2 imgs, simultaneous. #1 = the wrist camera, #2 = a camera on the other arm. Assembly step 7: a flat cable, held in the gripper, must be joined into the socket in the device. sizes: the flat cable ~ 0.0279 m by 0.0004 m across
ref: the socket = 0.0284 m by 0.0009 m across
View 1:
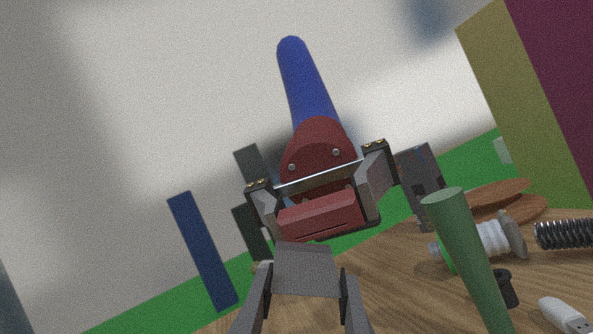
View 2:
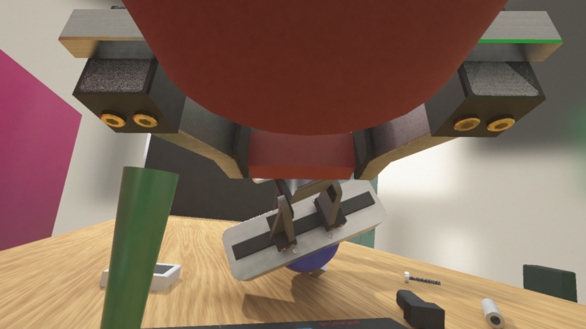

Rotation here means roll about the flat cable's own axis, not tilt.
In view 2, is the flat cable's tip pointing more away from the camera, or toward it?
Toward
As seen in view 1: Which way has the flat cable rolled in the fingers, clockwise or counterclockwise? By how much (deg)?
3° clockwise
